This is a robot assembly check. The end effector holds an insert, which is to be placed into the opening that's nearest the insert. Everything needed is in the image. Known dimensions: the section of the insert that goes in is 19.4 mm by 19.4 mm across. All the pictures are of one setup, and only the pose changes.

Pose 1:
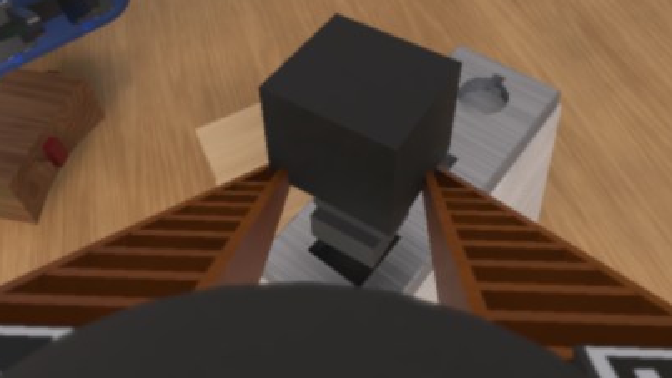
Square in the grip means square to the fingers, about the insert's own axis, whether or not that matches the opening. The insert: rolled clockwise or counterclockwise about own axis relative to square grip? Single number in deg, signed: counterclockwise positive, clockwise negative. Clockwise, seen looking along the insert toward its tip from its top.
-29
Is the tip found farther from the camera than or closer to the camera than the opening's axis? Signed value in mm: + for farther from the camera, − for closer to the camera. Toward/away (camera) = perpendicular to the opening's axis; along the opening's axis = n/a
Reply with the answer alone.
-2
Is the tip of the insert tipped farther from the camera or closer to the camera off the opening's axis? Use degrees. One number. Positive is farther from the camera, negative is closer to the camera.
-2
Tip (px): [360, 227]
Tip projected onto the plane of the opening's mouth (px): [363, 249]

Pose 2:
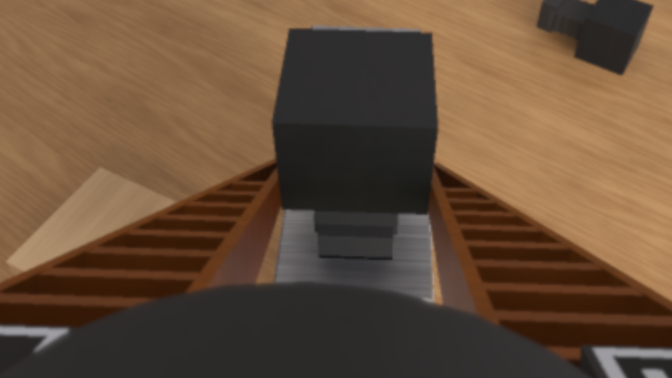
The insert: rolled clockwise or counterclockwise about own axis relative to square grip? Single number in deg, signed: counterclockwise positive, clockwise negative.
0
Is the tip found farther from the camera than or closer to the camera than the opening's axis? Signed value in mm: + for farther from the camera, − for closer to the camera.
0
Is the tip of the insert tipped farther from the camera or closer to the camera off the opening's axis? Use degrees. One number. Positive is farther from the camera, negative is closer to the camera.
0
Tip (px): [356, 226]
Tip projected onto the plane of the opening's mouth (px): [356, 227]

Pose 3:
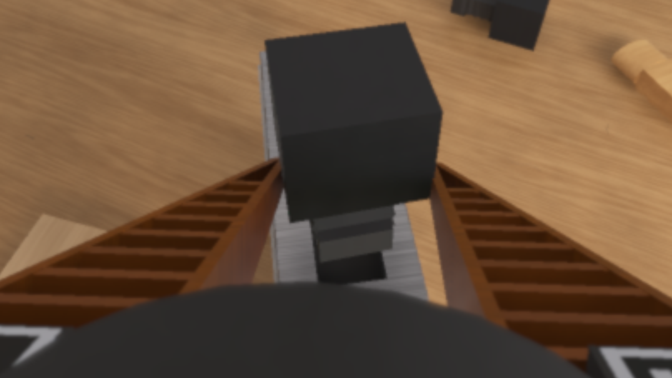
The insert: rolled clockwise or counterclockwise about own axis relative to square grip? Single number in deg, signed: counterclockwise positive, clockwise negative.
14
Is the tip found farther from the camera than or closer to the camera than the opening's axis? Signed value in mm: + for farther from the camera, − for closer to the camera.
0
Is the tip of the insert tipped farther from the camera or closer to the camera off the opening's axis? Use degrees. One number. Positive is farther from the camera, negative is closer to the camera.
-2
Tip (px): [349, 226]
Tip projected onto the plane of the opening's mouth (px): [348, 252]

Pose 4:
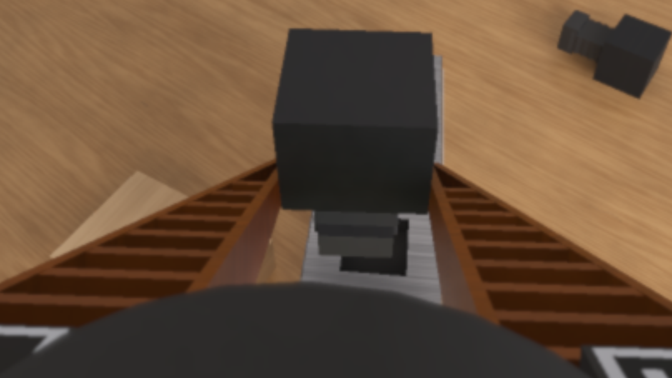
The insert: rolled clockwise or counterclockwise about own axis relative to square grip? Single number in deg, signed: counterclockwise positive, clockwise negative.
0
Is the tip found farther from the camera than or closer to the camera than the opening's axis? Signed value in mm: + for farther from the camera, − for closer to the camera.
-6
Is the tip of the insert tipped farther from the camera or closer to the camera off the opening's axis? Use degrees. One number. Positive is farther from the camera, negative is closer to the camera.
0
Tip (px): [356, 226]
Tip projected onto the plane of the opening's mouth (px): [356, 261]
